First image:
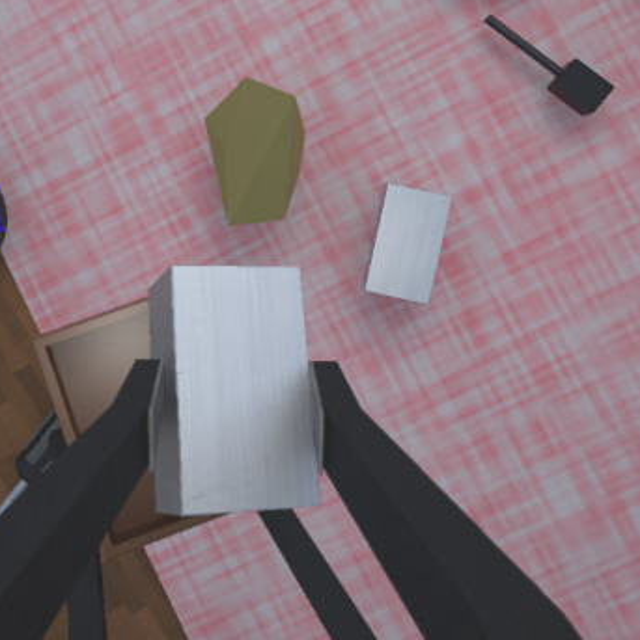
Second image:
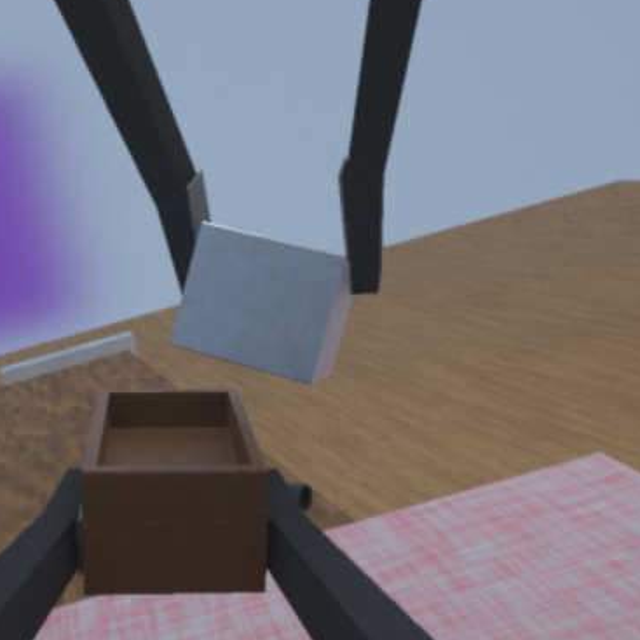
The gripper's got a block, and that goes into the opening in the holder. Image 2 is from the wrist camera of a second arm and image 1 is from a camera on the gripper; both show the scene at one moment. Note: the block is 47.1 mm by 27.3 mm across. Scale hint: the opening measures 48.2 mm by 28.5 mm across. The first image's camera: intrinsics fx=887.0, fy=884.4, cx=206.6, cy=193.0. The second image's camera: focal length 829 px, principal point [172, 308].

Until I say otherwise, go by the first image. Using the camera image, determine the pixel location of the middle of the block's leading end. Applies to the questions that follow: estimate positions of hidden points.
[212, 394]
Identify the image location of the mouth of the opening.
[137, 424]
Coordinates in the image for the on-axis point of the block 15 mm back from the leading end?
[232, 387]
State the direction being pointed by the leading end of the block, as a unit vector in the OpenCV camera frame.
[-0.26, 0.30, 0.92]
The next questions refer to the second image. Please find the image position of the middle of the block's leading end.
[258, 361]
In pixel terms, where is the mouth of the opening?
[171, 423]
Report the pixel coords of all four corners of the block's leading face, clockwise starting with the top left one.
[169, 344], [220, 344], [330, 375], [310, 385]
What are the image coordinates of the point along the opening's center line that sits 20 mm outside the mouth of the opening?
[171, 330]
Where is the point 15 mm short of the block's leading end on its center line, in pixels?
[277, 293]
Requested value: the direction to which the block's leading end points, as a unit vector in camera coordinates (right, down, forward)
[-0.26, 0.97, 0.03]
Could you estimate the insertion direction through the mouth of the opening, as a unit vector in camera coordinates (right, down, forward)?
[0.00, 0.98, 0.18]
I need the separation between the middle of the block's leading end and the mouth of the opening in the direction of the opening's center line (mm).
12.7 mm
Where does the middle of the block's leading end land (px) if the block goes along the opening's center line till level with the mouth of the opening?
[257, 419]
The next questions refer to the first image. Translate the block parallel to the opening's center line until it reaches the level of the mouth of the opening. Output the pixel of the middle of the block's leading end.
[209, 387]
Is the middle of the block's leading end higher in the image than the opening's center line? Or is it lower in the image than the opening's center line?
Higher
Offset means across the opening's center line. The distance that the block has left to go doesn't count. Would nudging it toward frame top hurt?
Yes
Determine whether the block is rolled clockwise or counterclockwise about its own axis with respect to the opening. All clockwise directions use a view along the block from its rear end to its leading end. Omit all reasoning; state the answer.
Clockwise
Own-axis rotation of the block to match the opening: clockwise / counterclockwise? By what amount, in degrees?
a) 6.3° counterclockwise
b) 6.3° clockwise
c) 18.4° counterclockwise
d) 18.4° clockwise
c
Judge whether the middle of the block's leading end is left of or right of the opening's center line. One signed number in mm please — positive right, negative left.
16.8
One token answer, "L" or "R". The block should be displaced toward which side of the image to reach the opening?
L
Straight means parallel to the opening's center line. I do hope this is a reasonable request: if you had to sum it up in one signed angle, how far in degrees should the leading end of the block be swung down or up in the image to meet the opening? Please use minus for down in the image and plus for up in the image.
+12.5°
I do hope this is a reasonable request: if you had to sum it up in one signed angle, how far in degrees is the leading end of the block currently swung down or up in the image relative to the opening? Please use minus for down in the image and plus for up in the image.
-12.5°
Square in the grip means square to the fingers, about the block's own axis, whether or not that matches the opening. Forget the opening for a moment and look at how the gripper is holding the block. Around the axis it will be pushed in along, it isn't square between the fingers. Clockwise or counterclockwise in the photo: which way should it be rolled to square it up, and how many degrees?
clockwise, 4.2 degrees
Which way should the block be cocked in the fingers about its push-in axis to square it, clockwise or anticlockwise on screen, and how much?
clockwise, 4.2°
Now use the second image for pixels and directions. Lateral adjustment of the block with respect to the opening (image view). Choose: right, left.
Left
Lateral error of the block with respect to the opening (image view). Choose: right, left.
Right
